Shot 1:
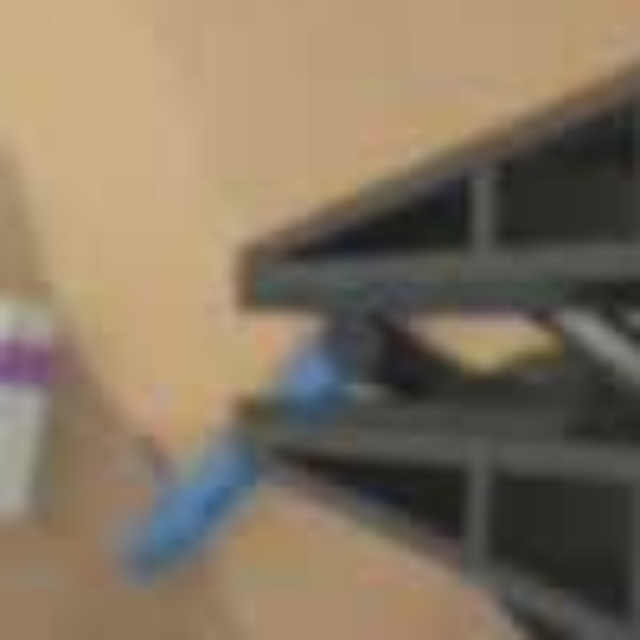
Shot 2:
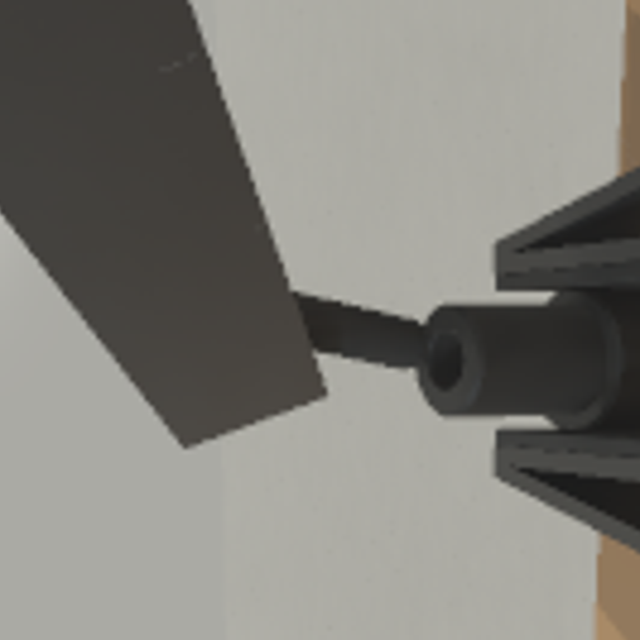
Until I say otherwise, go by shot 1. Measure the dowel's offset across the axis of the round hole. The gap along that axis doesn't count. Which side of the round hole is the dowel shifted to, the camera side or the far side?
The far side, 2.0 mm.
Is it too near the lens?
No
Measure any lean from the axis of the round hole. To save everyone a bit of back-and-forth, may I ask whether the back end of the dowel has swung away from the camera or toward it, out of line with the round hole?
Toward
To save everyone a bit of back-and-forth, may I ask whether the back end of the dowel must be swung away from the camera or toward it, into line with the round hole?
Away
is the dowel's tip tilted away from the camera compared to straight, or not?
yes
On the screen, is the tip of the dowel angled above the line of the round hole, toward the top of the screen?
No
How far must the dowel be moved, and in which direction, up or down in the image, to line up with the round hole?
3.2 mm down
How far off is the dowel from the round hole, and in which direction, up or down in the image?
3.2 mm up
